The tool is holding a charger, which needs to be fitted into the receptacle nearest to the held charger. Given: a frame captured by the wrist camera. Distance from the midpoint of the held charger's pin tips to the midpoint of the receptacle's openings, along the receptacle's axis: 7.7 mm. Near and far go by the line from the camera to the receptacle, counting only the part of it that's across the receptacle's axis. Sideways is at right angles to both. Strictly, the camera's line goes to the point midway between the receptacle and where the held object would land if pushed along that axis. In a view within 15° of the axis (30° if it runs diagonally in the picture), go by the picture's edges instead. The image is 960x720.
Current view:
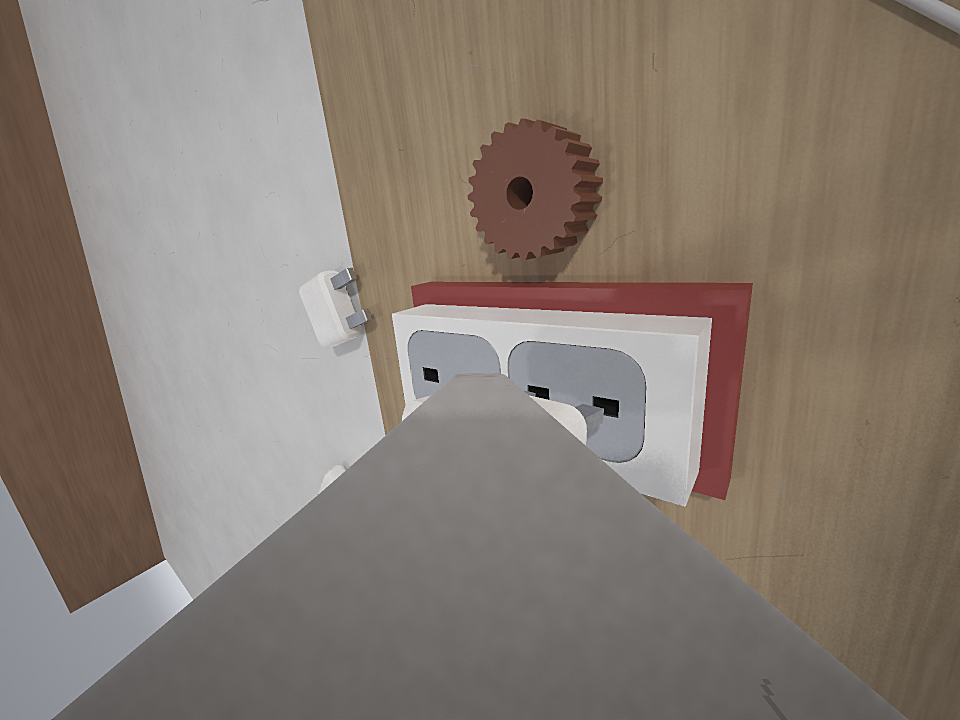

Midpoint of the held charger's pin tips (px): [558, 404]
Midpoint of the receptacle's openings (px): [570, 400]
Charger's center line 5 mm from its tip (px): [549, 408]
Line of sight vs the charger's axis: 35°
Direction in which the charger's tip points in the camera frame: [0.67, -0.15, 0.72]
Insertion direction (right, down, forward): [0.59, -0.29, 0.75]
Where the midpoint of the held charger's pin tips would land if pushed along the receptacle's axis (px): [570, 395]
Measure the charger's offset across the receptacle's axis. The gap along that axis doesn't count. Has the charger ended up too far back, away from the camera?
No
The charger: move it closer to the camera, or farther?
Farther
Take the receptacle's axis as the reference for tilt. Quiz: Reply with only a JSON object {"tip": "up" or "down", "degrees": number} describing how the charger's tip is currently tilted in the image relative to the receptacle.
{"tip": "down", "degrees": 10}
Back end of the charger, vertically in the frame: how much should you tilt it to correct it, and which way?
10°, down
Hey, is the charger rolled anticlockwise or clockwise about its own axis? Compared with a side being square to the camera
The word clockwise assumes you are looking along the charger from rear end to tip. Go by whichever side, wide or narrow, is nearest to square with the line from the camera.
Clockwise
